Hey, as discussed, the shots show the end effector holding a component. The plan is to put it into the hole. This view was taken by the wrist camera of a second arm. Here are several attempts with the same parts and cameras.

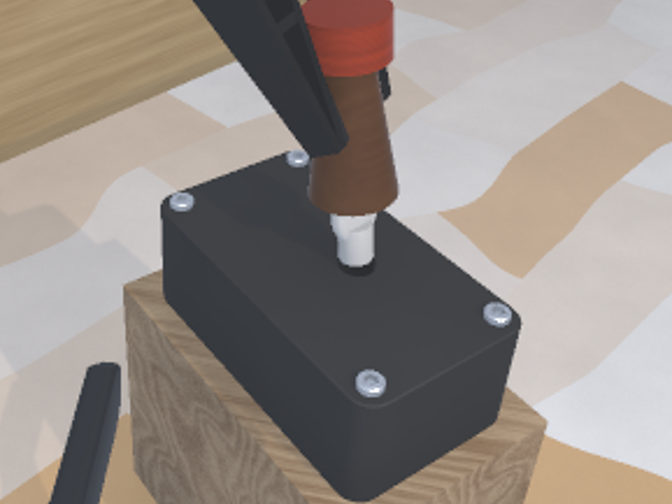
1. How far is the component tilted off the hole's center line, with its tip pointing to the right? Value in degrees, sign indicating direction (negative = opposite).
+7.3

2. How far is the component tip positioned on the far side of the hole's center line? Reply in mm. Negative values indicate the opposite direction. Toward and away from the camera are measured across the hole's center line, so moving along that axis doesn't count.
+0.1

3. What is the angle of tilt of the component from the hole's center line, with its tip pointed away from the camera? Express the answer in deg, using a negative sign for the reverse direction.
-2.0

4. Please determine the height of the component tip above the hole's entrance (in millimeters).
2.1

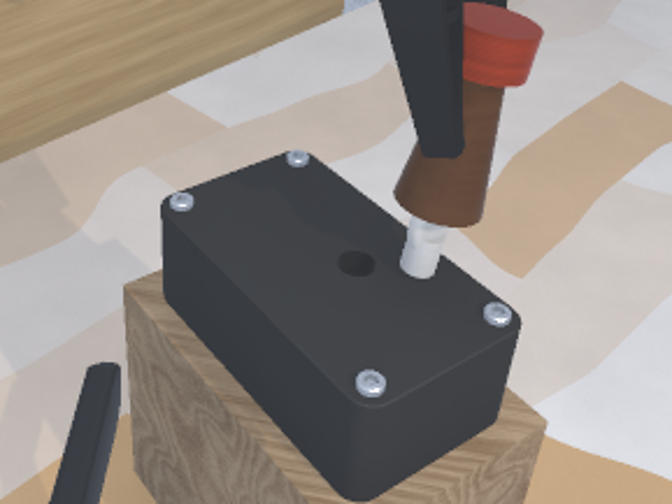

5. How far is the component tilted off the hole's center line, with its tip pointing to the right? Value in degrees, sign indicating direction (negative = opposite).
-7.3

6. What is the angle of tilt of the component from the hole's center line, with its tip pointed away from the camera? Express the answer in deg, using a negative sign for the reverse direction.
-6.8

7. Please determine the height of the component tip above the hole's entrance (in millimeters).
1.3

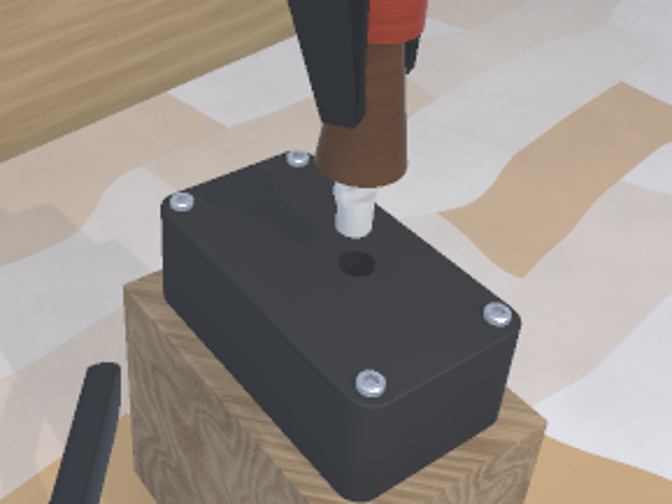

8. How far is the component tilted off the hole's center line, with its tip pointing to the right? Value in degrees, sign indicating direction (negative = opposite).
+0.1

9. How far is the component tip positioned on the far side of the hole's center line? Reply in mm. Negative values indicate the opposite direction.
-0.8

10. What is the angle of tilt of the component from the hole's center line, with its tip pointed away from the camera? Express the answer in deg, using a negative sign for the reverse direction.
-0.2

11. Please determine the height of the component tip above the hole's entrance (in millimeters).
11.1

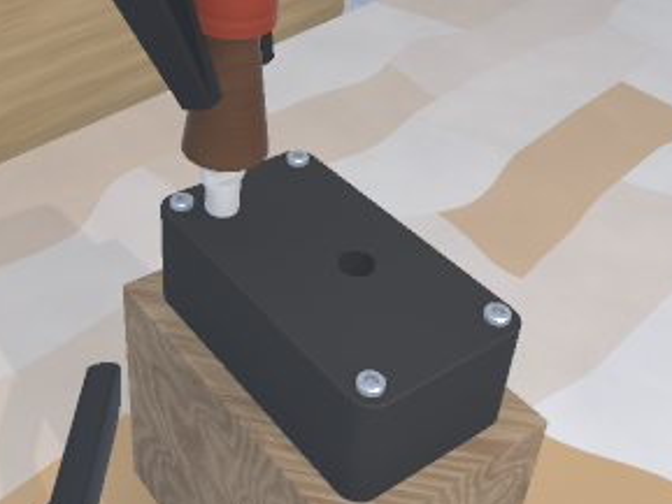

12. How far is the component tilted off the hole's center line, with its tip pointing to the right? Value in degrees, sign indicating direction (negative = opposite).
-1.9

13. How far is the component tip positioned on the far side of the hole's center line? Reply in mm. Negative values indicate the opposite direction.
+10.2

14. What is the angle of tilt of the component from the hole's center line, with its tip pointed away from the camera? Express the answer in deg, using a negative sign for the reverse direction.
+1.9

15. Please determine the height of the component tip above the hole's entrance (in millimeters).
6.2

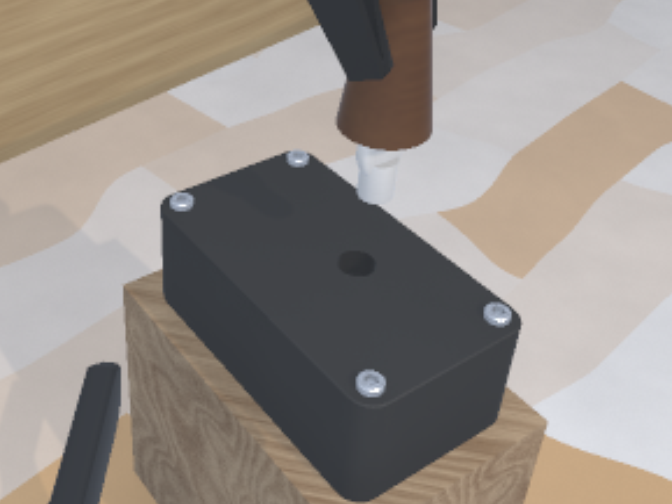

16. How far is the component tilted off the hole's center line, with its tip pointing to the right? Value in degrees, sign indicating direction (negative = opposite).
0.0

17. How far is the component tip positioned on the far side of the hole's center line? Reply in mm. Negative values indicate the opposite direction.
-1.7

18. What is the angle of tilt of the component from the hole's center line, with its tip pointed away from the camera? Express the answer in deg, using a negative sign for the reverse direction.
0.0

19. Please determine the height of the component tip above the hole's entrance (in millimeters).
21.7

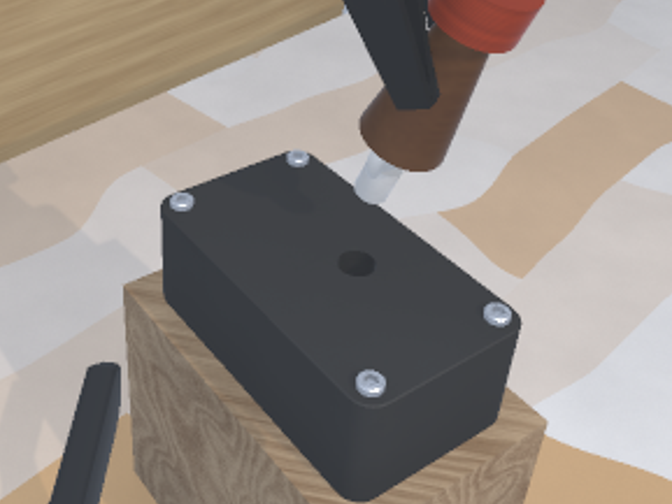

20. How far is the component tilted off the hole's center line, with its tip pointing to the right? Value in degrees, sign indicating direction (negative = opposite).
-17.7

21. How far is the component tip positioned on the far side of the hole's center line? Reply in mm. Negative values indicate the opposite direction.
+5.9

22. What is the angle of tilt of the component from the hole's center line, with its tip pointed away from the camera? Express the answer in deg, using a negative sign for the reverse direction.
+8.5

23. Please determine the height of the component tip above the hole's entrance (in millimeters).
17.0

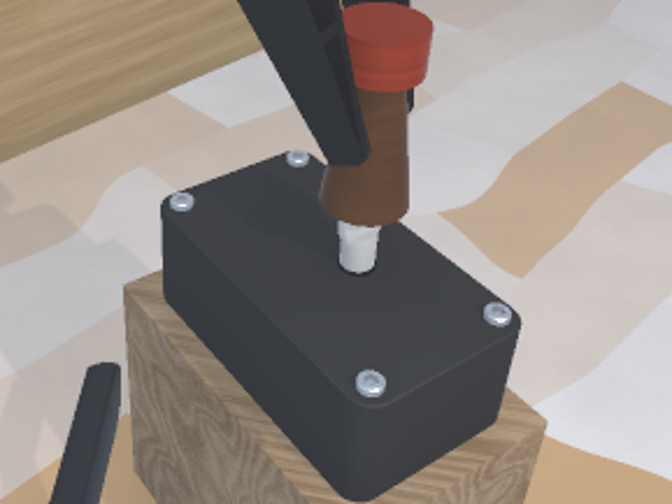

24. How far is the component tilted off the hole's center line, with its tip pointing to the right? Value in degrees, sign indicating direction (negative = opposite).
0.0

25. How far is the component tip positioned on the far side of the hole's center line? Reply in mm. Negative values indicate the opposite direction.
0.0

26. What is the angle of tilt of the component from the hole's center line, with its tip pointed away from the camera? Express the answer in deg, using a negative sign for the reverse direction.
0.0

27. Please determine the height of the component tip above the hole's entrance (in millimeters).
0.6

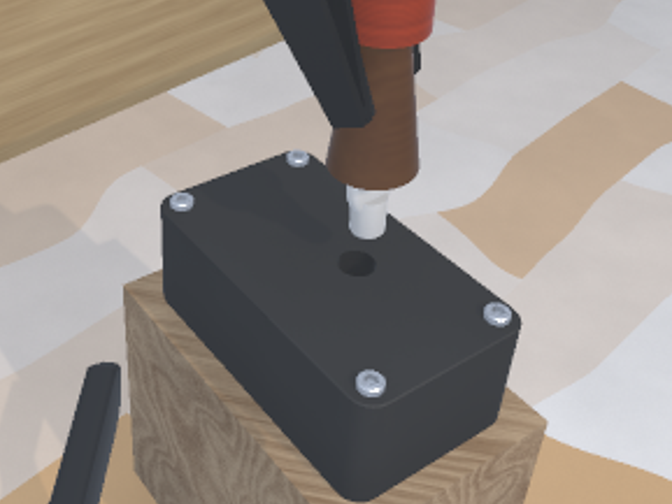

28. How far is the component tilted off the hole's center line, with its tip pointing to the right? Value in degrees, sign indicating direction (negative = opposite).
+1.8

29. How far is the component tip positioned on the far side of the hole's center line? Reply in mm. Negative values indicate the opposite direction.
-0.3

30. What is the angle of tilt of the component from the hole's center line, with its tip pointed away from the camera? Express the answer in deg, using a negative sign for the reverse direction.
+1.3

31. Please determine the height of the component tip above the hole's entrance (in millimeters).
11.1
